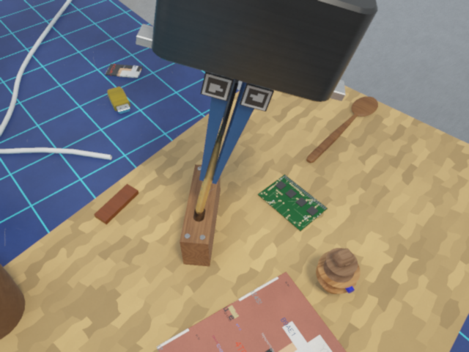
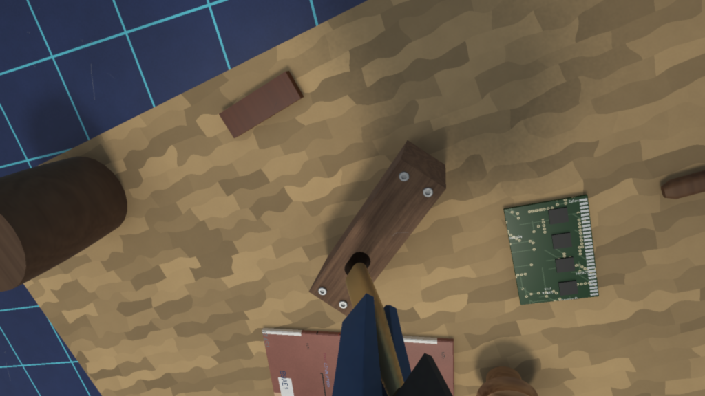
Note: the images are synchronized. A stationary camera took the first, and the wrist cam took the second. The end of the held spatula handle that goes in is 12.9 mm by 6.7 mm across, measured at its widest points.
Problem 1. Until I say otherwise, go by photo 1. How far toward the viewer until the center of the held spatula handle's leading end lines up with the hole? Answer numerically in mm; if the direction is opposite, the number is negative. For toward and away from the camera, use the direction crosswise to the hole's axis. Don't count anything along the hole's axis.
-0.4

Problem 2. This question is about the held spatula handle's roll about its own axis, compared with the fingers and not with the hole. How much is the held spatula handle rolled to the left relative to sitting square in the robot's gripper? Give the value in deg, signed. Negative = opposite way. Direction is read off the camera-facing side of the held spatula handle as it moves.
0

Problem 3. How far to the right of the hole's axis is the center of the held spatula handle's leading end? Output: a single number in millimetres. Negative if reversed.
-0.1

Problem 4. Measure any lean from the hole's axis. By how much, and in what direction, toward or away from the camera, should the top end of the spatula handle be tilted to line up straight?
13° toward the camera
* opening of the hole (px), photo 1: x=199, y=214
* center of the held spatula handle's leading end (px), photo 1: x=198, y=210
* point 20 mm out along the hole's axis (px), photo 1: x=198, y=199
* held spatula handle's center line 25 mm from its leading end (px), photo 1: x=205, y=187
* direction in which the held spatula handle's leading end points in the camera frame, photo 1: [-0.26, 0.79, 0.56]
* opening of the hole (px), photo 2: x=357, y=265
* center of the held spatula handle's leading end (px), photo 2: x=354, y=271
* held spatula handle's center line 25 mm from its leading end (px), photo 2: x=363, y=296
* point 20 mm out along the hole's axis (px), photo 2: x=348, y=287
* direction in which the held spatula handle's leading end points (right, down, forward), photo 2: [-0.14, -0.24, 0.96]
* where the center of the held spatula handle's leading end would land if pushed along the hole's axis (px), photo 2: x=356, y=265
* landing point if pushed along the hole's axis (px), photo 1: x=199, y=214
